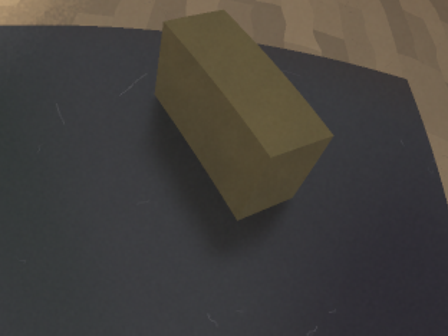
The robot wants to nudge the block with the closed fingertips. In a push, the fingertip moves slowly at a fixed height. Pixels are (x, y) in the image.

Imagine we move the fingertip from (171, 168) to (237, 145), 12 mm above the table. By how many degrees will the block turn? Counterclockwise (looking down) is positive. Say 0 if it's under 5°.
26

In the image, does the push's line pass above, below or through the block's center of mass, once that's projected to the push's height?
Below it

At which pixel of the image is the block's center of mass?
(232, 109)

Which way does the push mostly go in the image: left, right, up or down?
right
